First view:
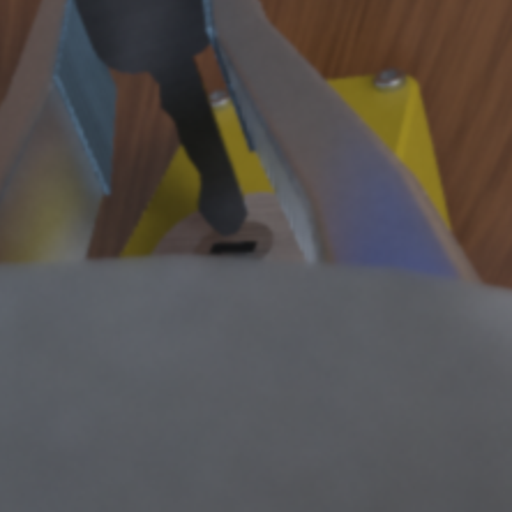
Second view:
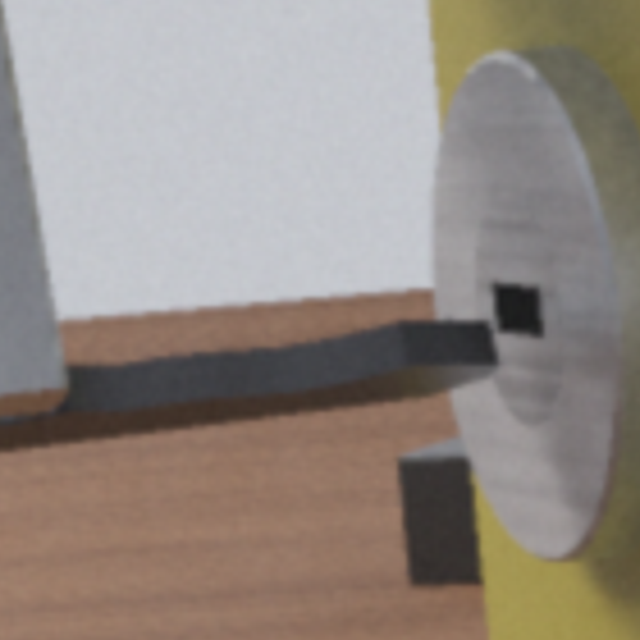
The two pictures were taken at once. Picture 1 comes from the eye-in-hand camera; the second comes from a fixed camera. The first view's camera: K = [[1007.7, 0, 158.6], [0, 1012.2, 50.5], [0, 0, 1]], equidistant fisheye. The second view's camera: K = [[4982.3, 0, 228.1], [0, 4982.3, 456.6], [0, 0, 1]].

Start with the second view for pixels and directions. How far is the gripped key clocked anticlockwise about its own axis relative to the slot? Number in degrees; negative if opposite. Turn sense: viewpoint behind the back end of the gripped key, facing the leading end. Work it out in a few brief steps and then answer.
Across its leading end, its midline runs from (484, 326) to (494, 372)
Matched to the slot, that would run from (487, 325) to (492, 373)
So it's rolled about 20° anticlockwise
Answer: 20

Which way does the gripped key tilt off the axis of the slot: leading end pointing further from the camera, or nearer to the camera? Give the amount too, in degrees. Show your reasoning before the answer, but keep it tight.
If it were straight, the gripped key would be seen about 70° from end-on
It's seen about 70° from end-on
Its back end leans 70 - 70 = 0°
Answer: 0 deg

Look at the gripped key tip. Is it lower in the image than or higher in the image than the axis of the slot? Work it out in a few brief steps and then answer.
Leading end at (489, 349), slot at (518, 309)
Gap along the axis ≈ 2.1 mm
Pushed straight in, it lands at (524, 345)
Its miss has a component of 35.8 px toward the bottom of the picture
Scale that way ≈ 17.44 px/mm
Offset = 35.8 / 17.44 = 2.1 mm
Answer: Lower
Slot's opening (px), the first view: (233, 247)
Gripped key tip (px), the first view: (230, 229)
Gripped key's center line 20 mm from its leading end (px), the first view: (192, 128)
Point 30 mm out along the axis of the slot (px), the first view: (174, 91)
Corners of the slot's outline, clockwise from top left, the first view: (213, 242), (258, 240), (253, 253), (207, 255)
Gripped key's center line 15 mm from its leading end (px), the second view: (240, 381)
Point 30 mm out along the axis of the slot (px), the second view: (15, 374)
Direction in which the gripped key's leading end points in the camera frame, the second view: [0.95, -0.13, 0.28]
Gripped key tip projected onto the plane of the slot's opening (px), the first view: (234, 239)
